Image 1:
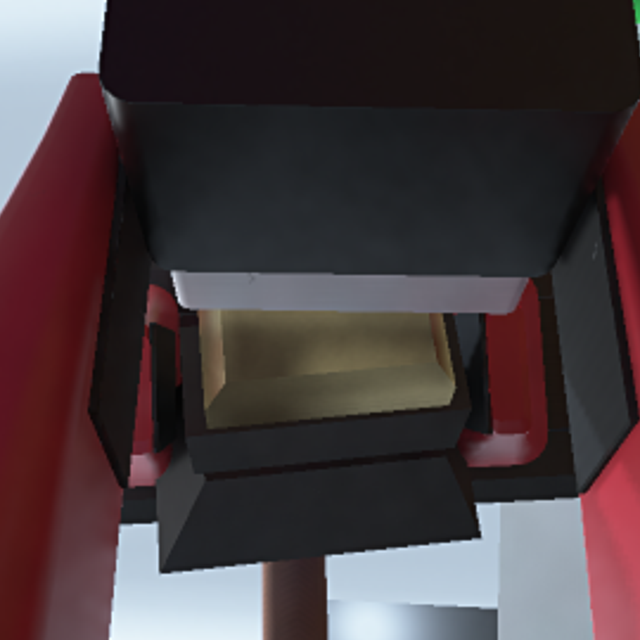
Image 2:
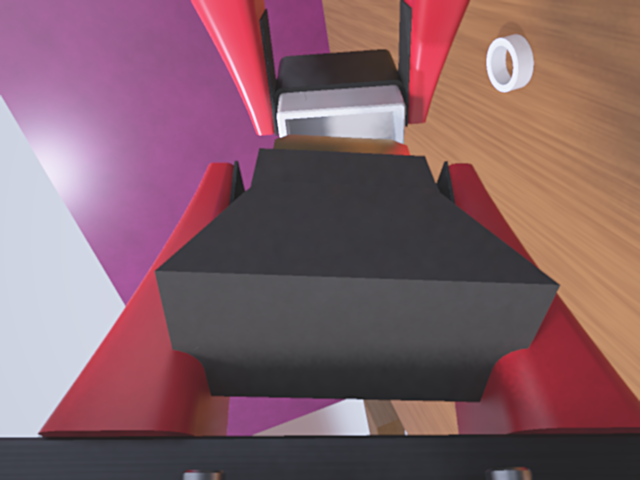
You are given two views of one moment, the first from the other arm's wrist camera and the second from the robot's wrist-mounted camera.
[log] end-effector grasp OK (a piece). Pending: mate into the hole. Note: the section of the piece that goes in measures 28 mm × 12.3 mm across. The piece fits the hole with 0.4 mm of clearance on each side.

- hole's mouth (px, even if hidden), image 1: (347, 235)
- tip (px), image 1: (326, 329)
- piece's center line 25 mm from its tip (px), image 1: (319, 408)
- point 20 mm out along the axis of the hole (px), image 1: (340, 313)
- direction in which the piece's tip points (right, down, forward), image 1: [0.03, -0.49, -0.87]
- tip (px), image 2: (338, 157)
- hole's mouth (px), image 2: (342, 138)
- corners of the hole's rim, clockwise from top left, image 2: (284, 118), (398, 110), (397, 156), (290, 164)
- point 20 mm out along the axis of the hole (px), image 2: (347, 180)
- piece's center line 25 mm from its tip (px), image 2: (343, 220)
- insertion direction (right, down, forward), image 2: [-0.03, -0.64, 0.77]
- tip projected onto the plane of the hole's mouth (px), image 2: (335, 125)
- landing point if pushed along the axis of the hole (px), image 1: (330, 268)

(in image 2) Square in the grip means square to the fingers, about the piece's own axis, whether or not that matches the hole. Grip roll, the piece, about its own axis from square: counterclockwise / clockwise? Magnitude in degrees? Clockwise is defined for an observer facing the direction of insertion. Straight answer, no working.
3° clockwise

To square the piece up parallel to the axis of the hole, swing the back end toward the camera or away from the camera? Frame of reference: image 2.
away

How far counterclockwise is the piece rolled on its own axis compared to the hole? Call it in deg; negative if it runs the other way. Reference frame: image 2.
-7

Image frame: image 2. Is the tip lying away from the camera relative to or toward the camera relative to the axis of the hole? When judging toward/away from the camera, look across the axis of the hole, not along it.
toward

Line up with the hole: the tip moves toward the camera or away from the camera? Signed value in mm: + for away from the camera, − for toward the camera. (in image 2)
4

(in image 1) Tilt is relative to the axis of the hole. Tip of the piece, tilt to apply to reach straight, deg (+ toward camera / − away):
3°

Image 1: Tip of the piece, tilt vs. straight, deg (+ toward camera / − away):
-3°

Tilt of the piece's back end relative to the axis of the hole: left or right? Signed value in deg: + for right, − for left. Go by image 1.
0
